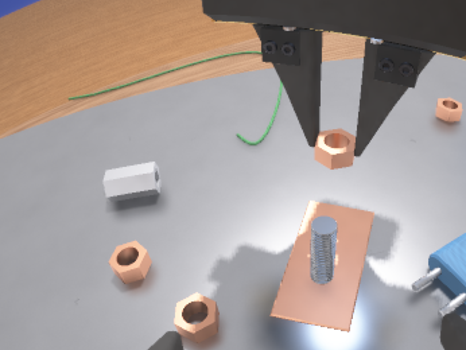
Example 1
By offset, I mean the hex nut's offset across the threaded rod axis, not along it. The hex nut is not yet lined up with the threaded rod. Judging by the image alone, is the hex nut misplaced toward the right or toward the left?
Toward the right

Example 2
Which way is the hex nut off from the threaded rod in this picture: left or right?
right

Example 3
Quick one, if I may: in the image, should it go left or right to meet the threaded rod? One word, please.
left

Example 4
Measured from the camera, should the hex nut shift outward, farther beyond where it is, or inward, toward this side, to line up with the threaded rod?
Inward
